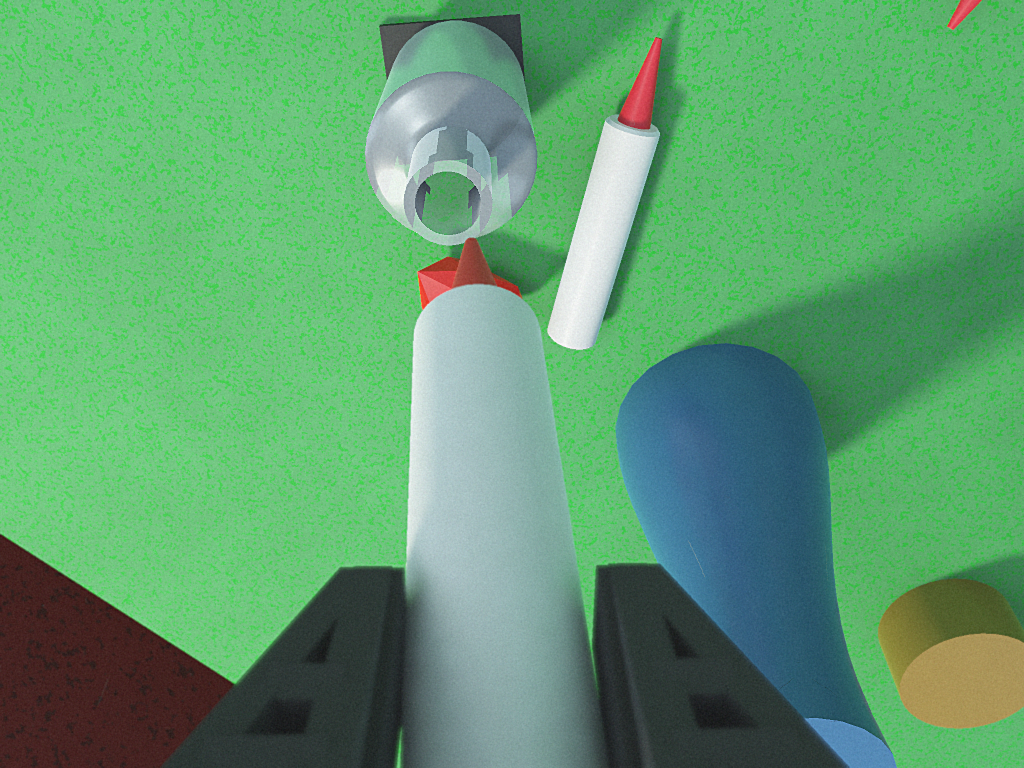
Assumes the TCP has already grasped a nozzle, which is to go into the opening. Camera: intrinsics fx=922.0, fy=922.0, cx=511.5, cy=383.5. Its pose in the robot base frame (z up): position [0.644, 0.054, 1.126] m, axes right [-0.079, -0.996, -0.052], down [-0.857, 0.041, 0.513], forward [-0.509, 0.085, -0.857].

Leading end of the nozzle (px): [471, 243]
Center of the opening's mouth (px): [448, 203]
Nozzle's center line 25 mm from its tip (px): [477, 338]
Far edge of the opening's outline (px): [446, 234]
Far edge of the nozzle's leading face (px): [471, 248]
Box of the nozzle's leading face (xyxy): [464, 237, 477, 248]
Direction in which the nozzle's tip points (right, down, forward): [-0.07, -0.61, 0.79]
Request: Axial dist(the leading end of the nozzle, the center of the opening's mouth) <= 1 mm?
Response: No
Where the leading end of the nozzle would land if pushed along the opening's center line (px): [473, 148]
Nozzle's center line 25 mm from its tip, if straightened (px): [470, 317]
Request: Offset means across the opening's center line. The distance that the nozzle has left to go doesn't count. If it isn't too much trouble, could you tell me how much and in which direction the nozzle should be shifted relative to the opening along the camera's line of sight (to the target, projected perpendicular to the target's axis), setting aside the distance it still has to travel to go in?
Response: 12 mm away from the camera
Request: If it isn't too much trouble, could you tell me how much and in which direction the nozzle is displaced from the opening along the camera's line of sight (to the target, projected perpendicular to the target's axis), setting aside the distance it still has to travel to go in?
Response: 12 mm toward the camera
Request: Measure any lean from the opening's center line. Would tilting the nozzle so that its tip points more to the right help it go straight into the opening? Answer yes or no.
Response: yes
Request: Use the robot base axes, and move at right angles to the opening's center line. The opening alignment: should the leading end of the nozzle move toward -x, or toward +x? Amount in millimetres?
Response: 11 mm -x
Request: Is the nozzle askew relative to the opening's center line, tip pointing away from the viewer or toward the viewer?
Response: Toward
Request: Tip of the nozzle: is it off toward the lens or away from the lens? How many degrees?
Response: Toward the lens, 7°
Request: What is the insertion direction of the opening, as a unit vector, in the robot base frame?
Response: [0.00, 0.08, -1.00]
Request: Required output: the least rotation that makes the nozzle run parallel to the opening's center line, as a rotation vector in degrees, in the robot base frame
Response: [-1, 7, 1]
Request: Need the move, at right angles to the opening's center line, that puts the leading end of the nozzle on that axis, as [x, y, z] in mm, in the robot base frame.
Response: [-10.9, 6.2, 0.5]
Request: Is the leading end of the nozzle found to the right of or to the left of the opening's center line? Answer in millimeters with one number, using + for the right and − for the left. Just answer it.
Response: 4
